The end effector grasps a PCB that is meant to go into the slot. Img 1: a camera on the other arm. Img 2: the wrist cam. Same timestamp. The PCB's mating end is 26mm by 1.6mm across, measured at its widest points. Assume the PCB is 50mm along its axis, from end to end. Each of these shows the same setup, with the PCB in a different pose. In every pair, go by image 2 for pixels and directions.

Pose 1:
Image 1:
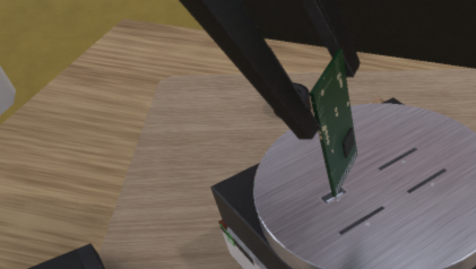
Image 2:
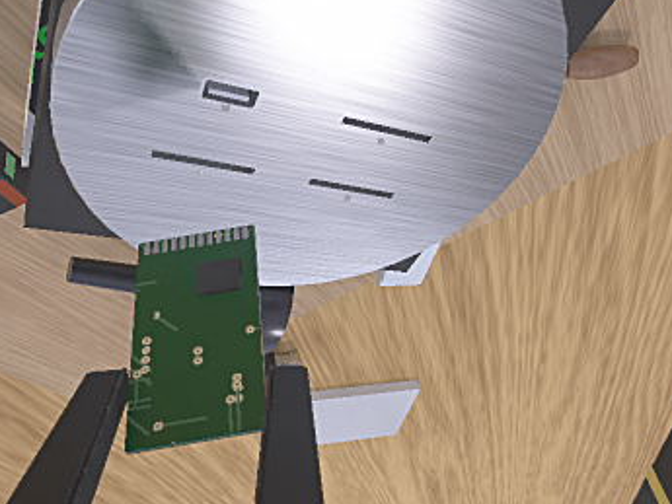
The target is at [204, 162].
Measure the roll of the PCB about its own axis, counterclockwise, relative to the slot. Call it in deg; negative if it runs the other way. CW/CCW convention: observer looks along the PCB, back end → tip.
30

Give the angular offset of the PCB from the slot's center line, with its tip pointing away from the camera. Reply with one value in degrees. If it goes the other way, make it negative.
2

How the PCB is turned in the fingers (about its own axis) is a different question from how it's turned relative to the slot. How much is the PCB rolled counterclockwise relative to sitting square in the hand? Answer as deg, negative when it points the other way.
6

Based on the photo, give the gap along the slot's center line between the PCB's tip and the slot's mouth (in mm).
28.4 mm

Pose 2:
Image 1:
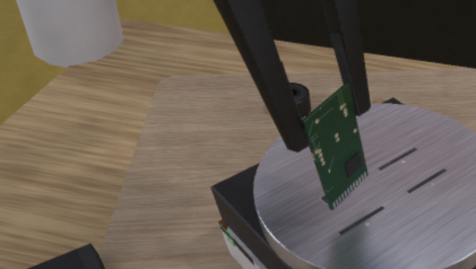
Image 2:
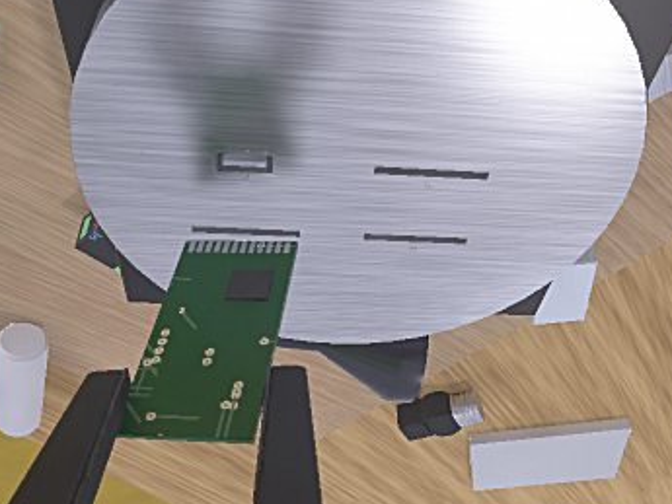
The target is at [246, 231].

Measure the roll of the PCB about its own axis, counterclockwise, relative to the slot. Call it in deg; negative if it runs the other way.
11

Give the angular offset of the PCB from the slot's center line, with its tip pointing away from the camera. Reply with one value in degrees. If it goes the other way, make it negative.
1

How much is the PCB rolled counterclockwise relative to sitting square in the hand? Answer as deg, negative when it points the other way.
5

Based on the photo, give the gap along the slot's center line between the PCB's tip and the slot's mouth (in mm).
11.7 mm

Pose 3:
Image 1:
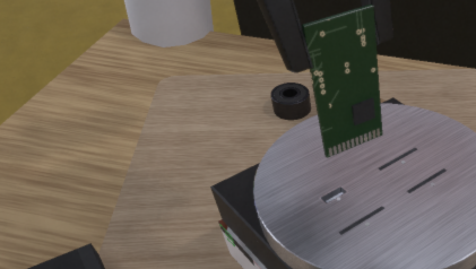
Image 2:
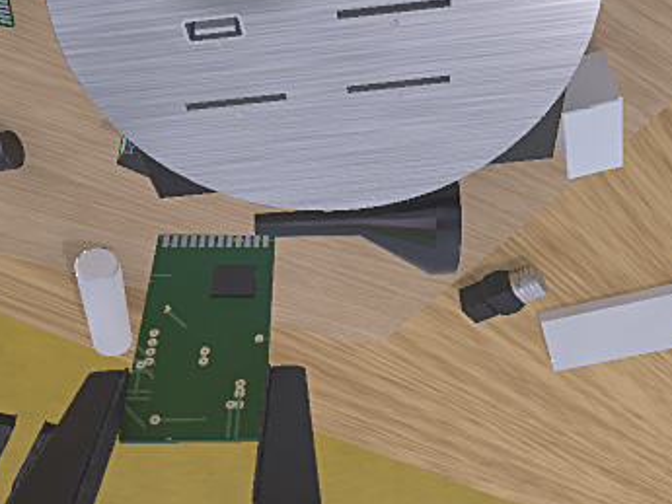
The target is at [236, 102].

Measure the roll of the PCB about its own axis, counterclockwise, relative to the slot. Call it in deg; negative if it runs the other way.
-8

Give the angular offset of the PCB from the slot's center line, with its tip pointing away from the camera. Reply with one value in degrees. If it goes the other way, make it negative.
5

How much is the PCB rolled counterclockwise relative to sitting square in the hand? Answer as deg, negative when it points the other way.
-2

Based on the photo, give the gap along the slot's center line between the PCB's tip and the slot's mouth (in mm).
44.6 mm

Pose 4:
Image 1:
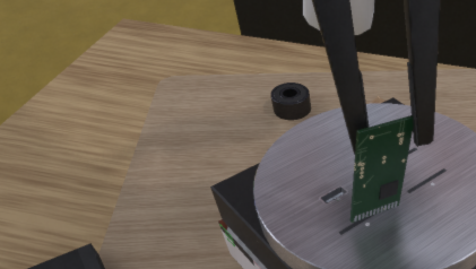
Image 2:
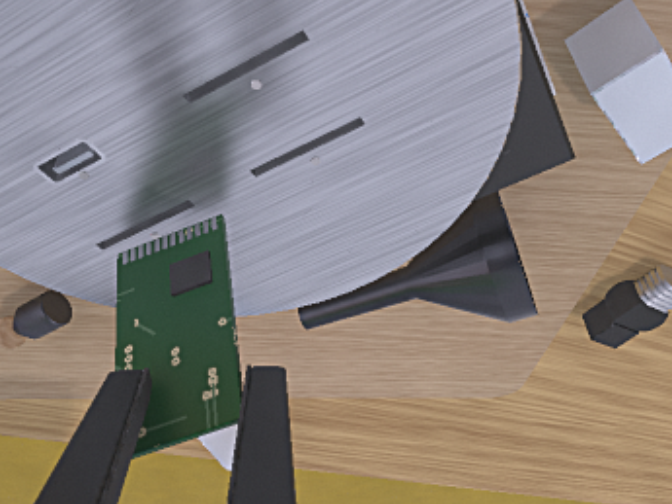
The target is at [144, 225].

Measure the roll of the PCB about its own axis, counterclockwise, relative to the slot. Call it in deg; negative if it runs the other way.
-9

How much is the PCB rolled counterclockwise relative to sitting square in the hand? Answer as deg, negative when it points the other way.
19

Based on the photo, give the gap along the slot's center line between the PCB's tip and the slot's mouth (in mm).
3.4 mm

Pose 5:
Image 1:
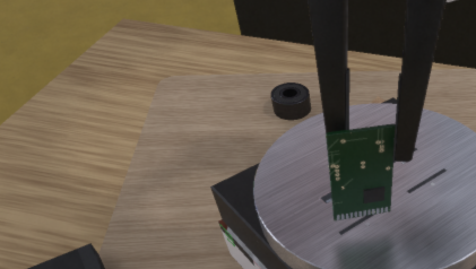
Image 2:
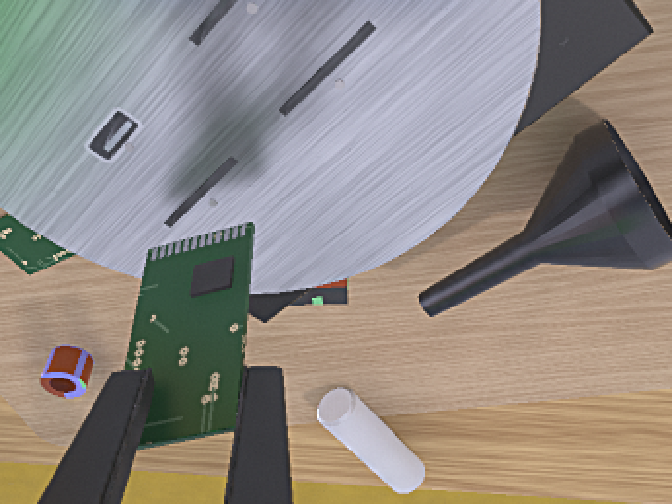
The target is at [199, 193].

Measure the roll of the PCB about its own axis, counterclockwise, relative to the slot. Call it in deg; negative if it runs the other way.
-27

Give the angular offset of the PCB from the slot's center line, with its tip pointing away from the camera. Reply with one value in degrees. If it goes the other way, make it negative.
-4

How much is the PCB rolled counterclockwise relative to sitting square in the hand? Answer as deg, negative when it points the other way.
19

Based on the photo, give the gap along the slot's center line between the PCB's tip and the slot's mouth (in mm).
9.0 mm
